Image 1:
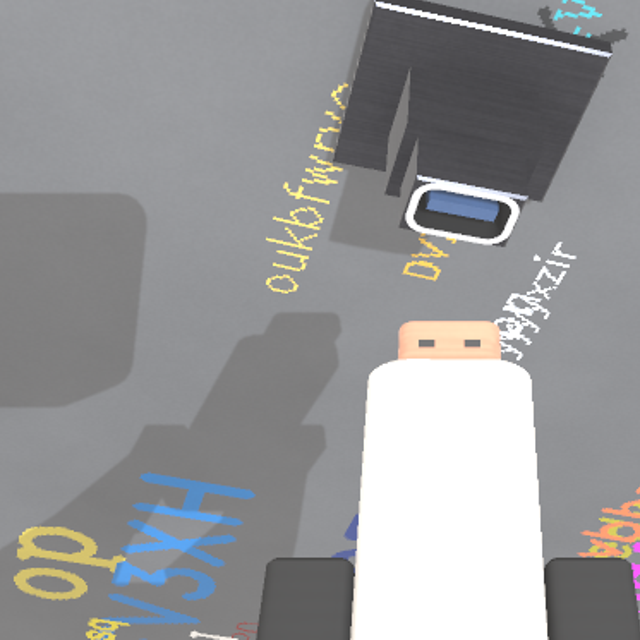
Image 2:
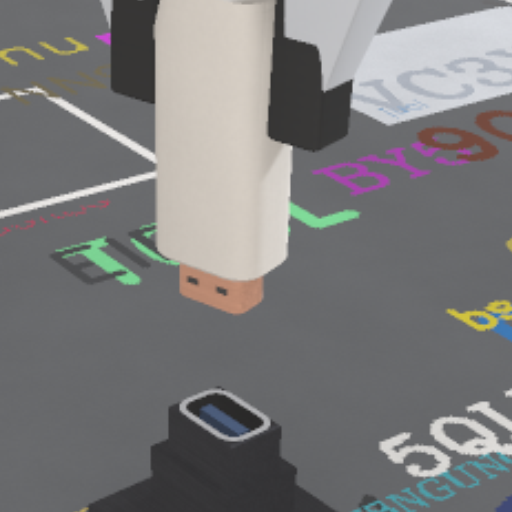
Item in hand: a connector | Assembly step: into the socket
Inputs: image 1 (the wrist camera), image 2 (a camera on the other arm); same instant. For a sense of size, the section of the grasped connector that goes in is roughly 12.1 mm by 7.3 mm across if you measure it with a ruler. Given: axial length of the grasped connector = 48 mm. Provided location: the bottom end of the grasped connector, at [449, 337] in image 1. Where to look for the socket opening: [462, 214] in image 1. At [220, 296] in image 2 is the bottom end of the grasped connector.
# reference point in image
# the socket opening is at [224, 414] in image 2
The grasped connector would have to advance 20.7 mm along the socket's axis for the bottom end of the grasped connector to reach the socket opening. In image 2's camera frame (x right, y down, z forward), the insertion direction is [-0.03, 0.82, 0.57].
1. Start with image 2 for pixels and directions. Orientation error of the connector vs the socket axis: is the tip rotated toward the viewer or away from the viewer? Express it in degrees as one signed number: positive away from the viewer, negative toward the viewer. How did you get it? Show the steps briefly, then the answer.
Tip at [220, 296]
30 mm back along its center line: [224, 109]
If it were straight, that would be at [225, 108]
The difference has a component of 1.4 px toward the viewer
At about 2.6 px/mm, that's 1.4 / 2.6 = 0.5 mm
Its rear end leans asin(0.5 / 30) = 1° that way, so its tip points away from the viewer
Answer: +1
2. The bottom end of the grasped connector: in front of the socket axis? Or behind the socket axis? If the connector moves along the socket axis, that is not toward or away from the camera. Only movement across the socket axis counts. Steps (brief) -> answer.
Image 2: tip at [220, 296], socket at [224, 414]
Image 1: tip at [449, 337], socket at [462, 214]
Let g be the gap along the axis, d the offset away from image 2's camera, and s the offset to the right in image 2
s ≈ -1.1 mm
In image 2 it looks 18.2 mm out along the axis: 0.84 g + 0.54 d = 18.2
In image 1 it looks 14.9 mm out along the axis: 0.73 g - 0.56 d - 0.38 s = 14.9
Solving: g = 20.8 mm, d = 1.3 mm
Answer: Behind
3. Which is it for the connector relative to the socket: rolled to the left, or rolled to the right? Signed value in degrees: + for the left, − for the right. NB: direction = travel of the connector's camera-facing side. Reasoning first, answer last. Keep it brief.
Across its tip, its midline runs from [188, 284] to [253, 308]
Matched to the socket, that would run from [195, 281] to [246, 311]
So it's rolled about 15° to the right
Answer: -15
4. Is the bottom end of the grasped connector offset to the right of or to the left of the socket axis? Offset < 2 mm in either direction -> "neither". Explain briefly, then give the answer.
Tip at [220, 296], socket at [224, 414]
Gap along the axis ≈ 20.7 mm
Pushed straight in, it lands at [217, 410]
Its miss has a component of 6.8 px to the left
Scale that way ≈ 6.23 px/mm
Offset = 6.8 / 6.23 = 1.1 mm
Answer: neither
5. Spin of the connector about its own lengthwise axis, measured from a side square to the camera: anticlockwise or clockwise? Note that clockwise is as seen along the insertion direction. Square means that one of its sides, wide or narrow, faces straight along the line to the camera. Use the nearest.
Clockwise
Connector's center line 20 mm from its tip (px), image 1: [449, 493]
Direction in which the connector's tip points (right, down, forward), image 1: [0.00, -0.68, 0.73]
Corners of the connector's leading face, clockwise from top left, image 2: [174, 293], [202, 275], [266, 298], [239, 317]
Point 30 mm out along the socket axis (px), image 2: [229, 245]
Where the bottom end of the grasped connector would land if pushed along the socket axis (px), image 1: [450, 212]
